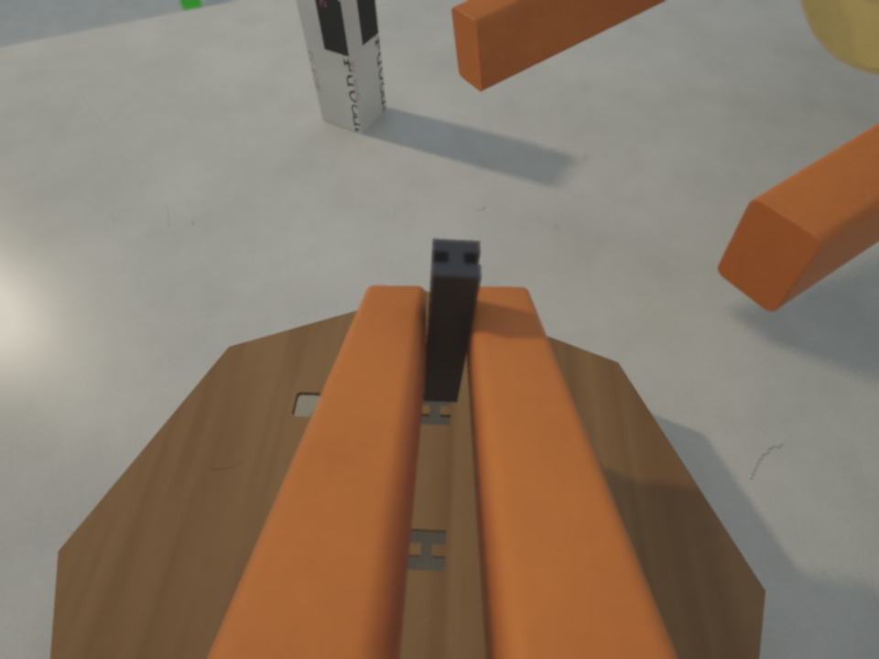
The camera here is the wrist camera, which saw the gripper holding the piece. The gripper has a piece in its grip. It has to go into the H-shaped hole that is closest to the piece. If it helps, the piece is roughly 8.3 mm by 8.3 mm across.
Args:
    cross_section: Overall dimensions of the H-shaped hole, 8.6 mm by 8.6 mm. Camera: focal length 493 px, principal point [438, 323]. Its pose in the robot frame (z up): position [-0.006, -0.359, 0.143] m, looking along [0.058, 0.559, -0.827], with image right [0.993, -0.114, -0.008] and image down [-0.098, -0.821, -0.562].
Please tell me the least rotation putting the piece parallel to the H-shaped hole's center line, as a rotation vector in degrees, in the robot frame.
[-1, -3, 0]

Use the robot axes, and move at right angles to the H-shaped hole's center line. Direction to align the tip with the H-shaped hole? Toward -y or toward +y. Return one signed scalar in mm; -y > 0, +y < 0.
+0.6

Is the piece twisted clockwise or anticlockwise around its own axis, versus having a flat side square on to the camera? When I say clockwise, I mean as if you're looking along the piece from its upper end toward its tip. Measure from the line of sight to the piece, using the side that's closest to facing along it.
anticlockwise

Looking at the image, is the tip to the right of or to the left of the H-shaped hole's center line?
right

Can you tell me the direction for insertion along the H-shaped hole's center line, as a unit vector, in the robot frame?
[0.00, 0.00, -1.00]

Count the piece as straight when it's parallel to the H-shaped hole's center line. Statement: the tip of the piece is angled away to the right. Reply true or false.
false

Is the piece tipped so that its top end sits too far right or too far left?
right

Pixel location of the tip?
[440, 386]

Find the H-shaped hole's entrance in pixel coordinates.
[434, 409]

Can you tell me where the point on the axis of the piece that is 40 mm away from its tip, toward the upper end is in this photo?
[452, 289]

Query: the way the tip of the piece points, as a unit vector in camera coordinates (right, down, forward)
[-0.05, 0.56, 0.83]

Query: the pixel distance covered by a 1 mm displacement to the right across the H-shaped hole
3.7

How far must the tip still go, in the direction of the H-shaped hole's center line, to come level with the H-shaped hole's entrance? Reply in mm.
12.5 mm

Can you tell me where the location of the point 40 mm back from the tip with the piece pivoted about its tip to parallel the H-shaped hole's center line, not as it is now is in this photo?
[439, 288]

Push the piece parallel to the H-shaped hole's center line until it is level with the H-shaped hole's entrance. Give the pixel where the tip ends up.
[440, 407]
